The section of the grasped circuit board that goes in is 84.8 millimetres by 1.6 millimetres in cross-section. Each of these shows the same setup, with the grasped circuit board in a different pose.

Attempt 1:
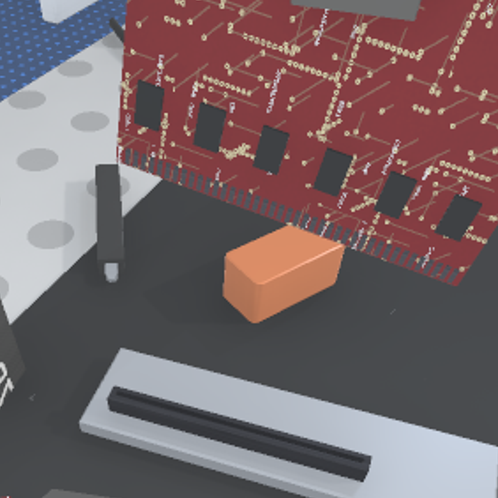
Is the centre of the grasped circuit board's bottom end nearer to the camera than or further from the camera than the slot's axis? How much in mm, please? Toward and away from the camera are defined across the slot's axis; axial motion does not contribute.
further, 9.6 mm
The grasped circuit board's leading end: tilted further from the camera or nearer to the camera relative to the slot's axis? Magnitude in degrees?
nearer, 5°
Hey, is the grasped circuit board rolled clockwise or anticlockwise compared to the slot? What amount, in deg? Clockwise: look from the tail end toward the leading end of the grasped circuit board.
0°
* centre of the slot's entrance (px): [235, 425]

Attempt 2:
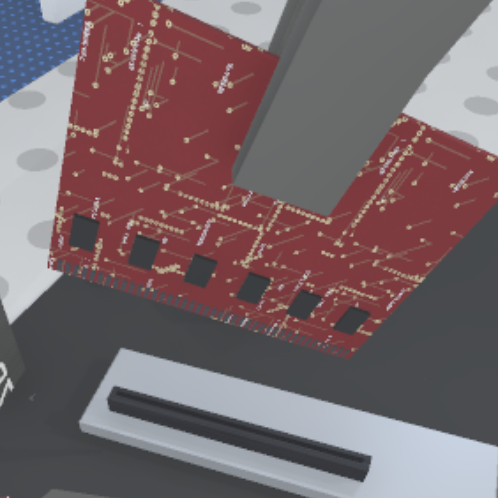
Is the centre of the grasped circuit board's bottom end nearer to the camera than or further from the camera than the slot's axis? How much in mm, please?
further, 2.7 mm
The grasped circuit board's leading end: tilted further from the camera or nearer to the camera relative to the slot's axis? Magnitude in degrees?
further, 4°
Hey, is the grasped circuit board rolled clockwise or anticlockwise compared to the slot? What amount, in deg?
anticlockwise, 16°
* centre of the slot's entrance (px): [235, 425]

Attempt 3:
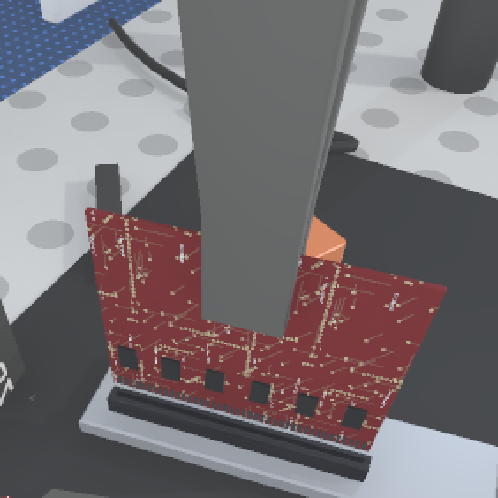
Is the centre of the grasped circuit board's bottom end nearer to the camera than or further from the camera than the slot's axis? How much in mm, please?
0.0 mm
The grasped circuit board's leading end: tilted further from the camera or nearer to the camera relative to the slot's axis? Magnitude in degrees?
0°
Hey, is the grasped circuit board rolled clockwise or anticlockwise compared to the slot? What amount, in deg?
0°
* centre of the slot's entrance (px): [235, 425]
